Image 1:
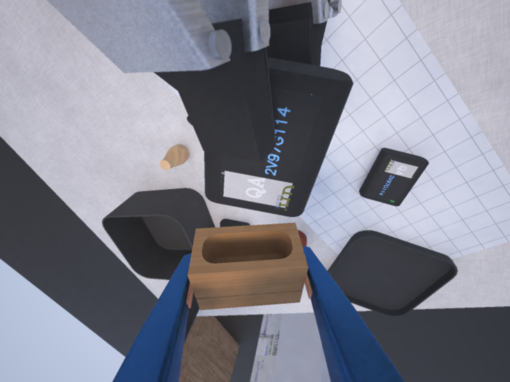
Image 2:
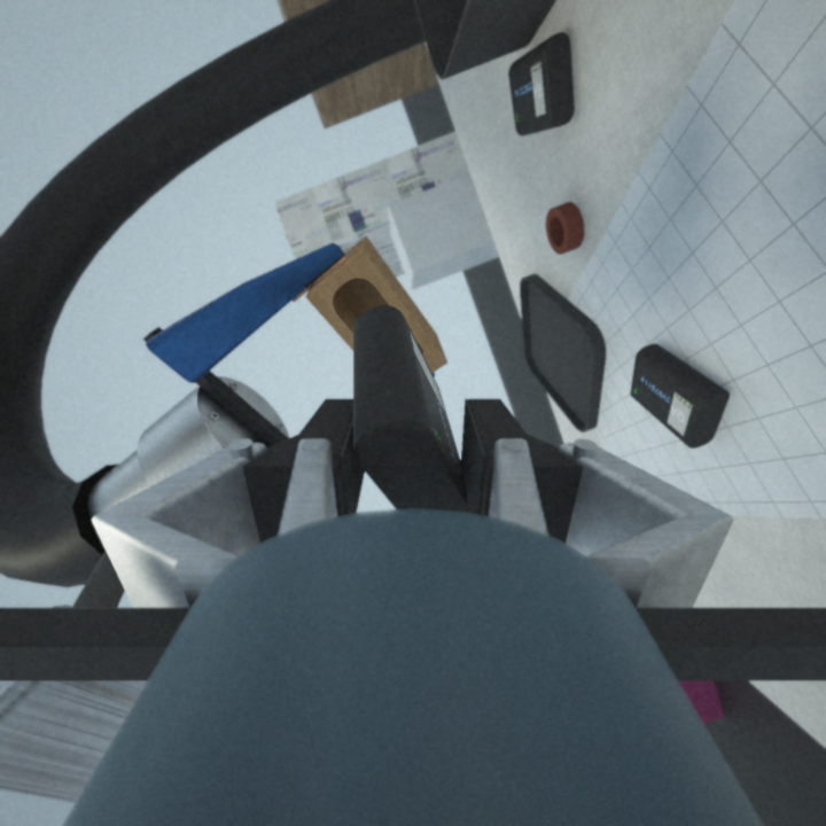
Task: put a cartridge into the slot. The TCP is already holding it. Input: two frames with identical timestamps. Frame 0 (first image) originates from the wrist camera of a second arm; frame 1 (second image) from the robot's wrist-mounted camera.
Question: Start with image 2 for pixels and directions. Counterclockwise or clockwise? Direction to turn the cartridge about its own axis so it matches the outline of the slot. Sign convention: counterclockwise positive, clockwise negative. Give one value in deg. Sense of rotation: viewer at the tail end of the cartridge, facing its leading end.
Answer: +12
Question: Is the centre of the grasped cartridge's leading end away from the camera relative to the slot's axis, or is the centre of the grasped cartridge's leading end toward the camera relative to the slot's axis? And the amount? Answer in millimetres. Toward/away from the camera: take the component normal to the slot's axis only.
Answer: away, 2 mm
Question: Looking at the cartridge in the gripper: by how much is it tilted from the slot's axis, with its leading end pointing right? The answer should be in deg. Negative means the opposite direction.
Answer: -2
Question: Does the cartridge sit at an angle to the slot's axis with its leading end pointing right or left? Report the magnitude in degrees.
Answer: left, 2°
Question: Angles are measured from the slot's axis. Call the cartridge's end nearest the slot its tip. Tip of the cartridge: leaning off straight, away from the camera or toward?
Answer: Toward
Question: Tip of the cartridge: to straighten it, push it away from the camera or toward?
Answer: Away
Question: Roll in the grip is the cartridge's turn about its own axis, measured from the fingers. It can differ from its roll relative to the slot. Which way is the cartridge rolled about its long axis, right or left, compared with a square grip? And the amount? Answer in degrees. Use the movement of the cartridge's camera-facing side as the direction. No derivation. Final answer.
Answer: left, 23°
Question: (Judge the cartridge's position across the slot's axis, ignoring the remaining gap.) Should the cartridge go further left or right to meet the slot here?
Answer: left
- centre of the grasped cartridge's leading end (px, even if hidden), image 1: [254, 198]
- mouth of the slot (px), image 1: [247, 245]
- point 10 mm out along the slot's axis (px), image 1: [246, 234]
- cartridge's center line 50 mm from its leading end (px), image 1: [272, 99]
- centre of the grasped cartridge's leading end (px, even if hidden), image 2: [400, 363]
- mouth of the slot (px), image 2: [381, 332]
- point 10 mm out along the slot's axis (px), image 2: [381, 340]
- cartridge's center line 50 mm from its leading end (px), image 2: [416, 459]
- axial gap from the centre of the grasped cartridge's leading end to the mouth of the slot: 32 mm
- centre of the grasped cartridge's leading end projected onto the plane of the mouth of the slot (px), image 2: [396, 334]
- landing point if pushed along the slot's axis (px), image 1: [255, 238]
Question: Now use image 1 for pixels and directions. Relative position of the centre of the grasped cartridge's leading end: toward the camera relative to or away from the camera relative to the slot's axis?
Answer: away
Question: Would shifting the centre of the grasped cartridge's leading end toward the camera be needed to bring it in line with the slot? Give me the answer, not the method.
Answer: yes
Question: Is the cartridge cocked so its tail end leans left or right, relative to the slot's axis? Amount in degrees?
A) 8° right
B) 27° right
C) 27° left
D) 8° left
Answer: A
